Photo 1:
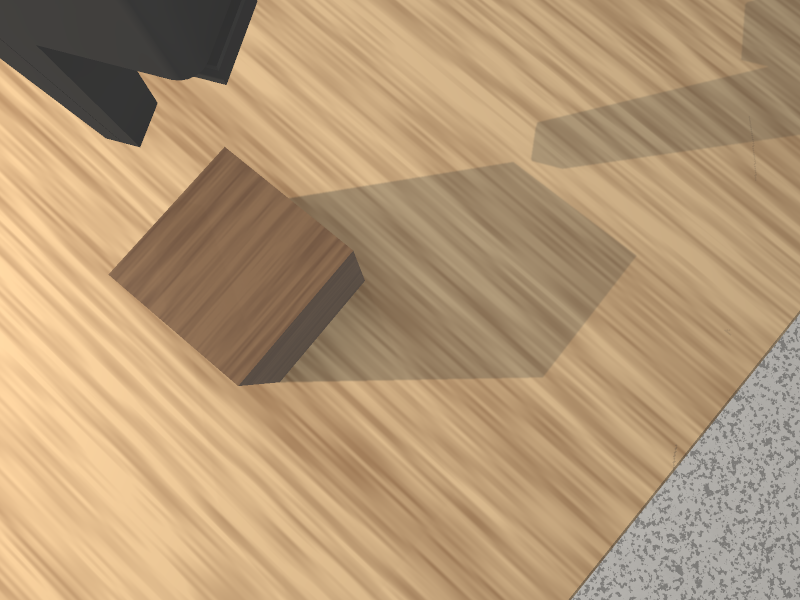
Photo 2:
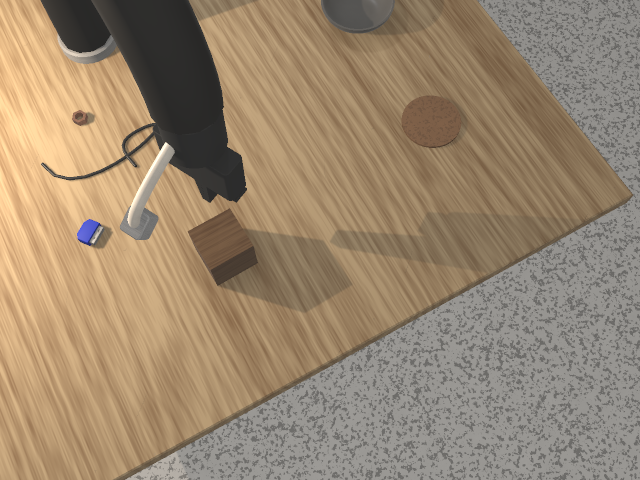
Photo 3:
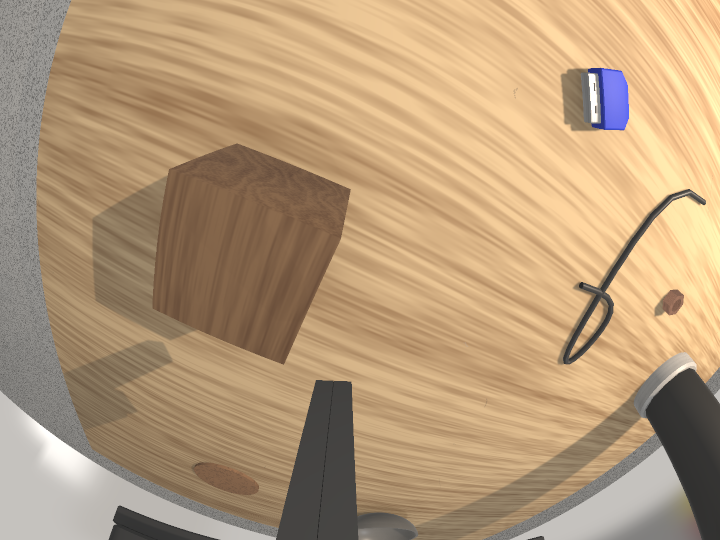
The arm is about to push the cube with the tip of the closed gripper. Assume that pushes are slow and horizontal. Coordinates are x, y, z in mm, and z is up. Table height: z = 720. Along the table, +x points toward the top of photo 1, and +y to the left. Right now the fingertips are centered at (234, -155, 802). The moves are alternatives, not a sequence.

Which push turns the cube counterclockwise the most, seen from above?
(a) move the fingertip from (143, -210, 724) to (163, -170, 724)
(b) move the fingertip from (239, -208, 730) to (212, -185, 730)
(b)

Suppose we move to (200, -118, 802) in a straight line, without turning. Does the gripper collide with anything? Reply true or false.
false

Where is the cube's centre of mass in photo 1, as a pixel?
(255, 278)

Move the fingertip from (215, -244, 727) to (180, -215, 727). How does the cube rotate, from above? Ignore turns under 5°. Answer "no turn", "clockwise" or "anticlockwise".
clockwise

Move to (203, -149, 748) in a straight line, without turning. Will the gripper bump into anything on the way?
Yes.

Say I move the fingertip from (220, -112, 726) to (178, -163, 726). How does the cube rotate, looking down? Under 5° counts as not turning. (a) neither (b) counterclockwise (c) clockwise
b
